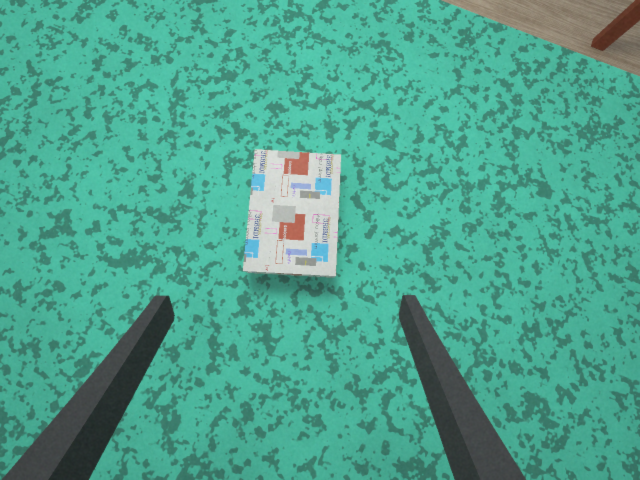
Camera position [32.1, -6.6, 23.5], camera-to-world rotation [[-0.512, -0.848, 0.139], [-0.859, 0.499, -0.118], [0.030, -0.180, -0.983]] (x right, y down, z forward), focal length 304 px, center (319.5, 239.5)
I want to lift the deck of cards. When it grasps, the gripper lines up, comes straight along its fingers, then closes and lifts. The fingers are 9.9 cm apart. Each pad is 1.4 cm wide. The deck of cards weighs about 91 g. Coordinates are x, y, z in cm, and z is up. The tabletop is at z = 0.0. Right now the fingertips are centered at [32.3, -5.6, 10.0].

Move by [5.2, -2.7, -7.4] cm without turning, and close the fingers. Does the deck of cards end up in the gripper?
No
